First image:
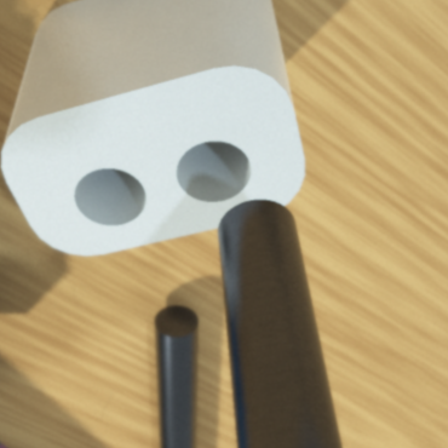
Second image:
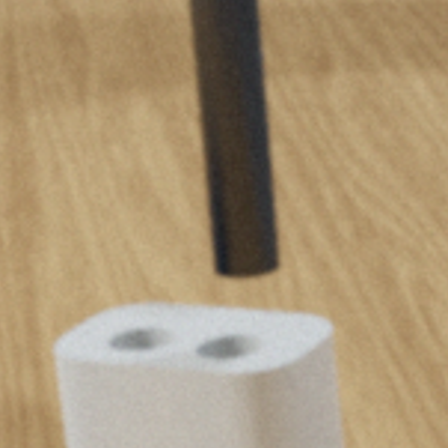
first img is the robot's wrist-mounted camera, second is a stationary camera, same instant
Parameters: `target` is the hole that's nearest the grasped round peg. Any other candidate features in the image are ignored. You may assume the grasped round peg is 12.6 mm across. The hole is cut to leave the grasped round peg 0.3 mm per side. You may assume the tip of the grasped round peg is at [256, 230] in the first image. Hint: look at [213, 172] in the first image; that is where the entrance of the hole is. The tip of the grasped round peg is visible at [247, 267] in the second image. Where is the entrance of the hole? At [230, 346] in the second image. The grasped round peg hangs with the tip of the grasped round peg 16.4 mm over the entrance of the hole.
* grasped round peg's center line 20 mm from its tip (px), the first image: [270, 320]
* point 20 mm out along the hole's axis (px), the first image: [217, 247]
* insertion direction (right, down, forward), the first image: [0.03, -0.69, 0.72]
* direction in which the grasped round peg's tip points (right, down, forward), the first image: [0.01, -0.69, 0.73]
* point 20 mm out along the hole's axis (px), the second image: [219, 244]
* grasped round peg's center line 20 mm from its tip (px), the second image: [237, 162]
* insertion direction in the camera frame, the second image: [0.10, 0.94, 0.32]
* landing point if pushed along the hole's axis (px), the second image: [256, 351]
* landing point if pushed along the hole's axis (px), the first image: [249, 170]
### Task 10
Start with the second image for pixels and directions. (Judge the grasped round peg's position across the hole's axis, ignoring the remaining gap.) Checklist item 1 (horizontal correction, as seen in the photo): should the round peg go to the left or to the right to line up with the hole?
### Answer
Left
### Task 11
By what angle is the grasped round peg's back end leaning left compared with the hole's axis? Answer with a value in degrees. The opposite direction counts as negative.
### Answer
-1
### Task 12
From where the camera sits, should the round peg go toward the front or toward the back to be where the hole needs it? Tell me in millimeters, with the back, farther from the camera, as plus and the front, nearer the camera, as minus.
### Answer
+4 mm
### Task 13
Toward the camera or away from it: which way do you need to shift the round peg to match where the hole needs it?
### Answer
Away
